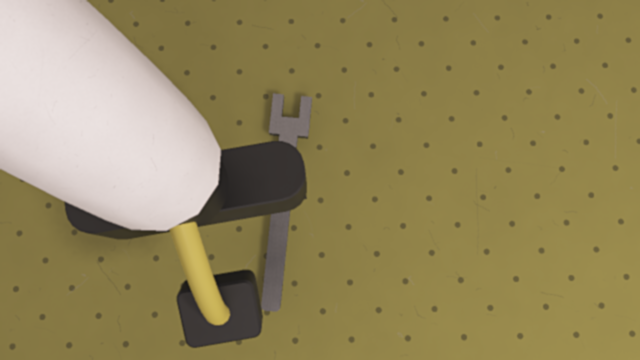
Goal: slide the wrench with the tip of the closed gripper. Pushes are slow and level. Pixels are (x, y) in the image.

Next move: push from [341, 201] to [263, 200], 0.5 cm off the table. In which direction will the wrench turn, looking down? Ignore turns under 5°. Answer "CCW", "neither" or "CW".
CW
